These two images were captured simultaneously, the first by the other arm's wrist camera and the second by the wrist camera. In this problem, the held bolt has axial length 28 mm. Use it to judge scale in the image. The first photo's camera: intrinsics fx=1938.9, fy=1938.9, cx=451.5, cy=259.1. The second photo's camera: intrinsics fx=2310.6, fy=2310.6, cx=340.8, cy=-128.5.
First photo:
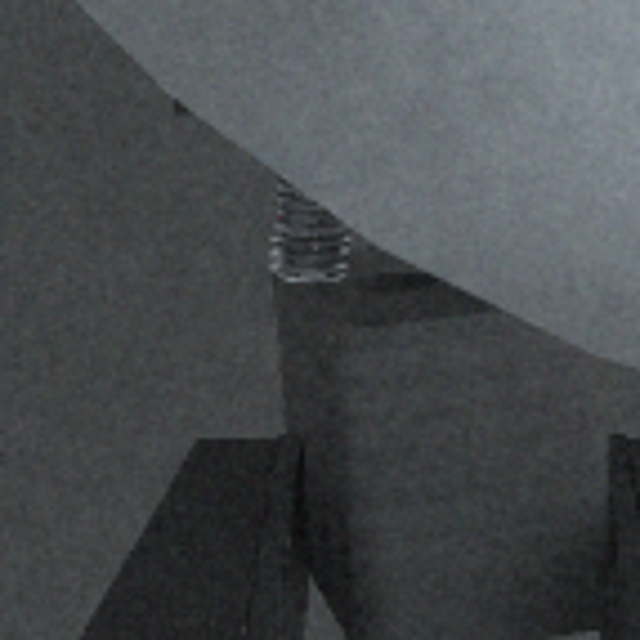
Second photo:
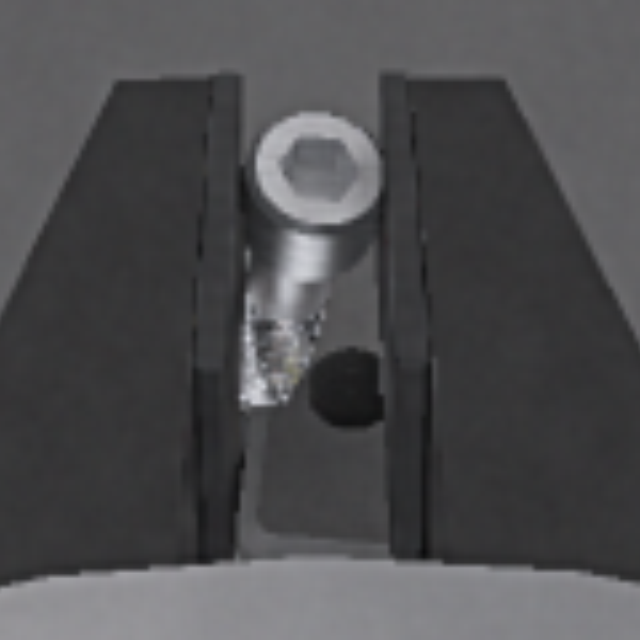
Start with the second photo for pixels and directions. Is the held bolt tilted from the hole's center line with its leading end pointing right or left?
left
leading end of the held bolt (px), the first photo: (308, 274)
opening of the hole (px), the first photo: (394, 282)
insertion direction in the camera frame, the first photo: [0.06, 0.97, 0.23]
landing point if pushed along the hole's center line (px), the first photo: (310, 293)
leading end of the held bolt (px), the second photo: (262, 371)
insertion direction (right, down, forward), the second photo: [-0.01, 0.68, 0.73]
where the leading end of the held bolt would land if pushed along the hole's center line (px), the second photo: (262, 381)
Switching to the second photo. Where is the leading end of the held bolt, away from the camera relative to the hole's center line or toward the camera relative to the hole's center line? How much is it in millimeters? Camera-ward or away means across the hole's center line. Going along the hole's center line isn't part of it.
away, 0.5 mm
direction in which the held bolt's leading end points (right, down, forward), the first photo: [-0.10, 0.97, 0.24]
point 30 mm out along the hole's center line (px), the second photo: (360, 141)
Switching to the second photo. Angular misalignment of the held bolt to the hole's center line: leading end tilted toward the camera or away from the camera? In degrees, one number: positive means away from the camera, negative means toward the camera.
4
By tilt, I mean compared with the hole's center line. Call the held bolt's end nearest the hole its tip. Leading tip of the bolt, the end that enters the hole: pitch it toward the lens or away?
Toward the lens
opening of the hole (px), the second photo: (352, 388)
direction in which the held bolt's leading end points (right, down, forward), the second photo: [-0.16, 0.62, 0.77]
